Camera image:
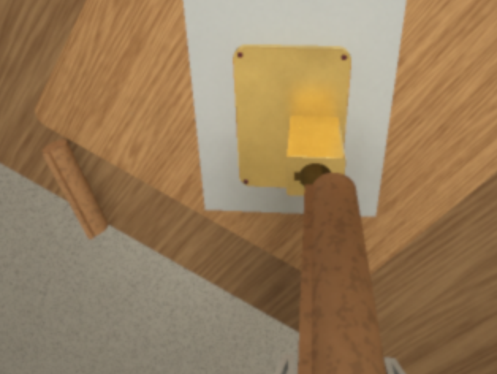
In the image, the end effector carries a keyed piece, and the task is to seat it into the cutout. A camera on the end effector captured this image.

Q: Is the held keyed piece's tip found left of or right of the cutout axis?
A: right
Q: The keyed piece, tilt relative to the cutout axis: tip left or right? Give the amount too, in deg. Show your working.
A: Tip at (333, 190)
50 mm back along its center line: (342, 306)
If it were straight, that would be at (346, 306)
The difference has a component of 4.0 px left
At about 3.59 px/mm, that's 4.0 / 3.59 = 1.1 mm
Its rear end leans asin(1.1 / 50) = 1° that way, so its tip points right
Answer: right, 1°
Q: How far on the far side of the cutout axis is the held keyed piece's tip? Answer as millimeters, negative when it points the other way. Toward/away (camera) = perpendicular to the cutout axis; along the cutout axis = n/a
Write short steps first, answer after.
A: Tip at (333, 190), cutout at (315, 177)
Gap along the axis ≈ 65.3 mm
Pushed straight in, it lands at (325, 116)
Its miss has a component of 60.5 px closer to the camera
Scale that way ≈ 1.44 px/mm
Offset = 60.5 / 1.44 = 42.0 mm
Answer: -42.0
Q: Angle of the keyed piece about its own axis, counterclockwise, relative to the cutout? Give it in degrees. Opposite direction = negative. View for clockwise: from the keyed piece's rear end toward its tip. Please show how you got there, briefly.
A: Across its tip, its midline runs from (307, 189) to (359, 192)
Matched to the cutout, that would run from (307, 189) to (359, 192)
So it's rolled about 0°
Answer: 0
